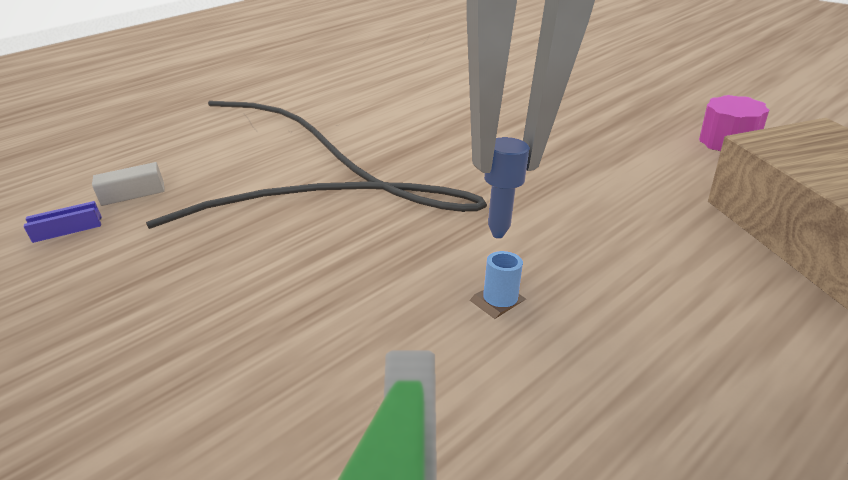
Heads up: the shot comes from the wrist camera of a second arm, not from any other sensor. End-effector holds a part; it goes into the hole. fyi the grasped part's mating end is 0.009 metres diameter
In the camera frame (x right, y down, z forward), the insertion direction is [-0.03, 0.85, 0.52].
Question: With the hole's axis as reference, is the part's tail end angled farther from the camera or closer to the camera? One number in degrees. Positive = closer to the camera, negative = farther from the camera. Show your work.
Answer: If it were straight, the part would be seen about 60° from end-on
It's seen about 58° from end-on
Its tail end leans 60 - 58 = 2° closer to the camera, so its leading end points farther from the camera
Answer: +2
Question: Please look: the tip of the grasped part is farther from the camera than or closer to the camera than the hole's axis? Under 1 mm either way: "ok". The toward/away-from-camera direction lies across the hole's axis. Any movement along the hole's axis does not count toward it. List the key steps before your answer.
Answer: Leading end at [497, 235], hole at [504, 260]
Gap along the axis ≈ 8.4 mm
Pushed straight in, it lands at [495, 253]
Its miss has a component of 6.1 px farther from the camera
Scale that way ≈ 1.35 px/mm
Offset = 6.1 / 1.35 = 4.5 mm
Answer: farther
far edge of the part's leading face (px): [498, 232]
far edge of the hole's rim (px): [505, 253]
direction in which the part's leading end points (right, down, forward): [-0.03, 0.84, 0.54]
